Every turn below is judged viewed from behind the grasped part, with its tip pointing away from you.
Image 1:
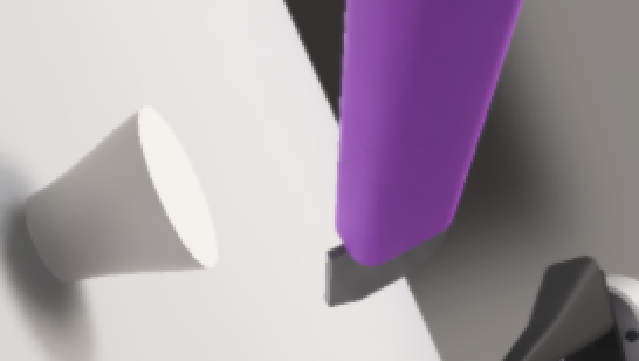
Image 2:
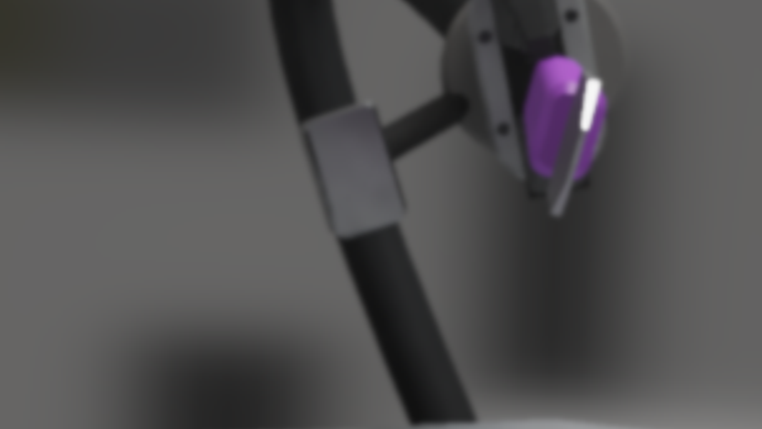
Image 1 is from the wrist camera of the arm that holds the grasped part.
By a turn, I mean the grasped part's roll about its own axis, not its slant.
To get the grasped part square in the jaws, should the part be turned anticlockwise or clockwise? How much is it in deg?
25.8° clockwise
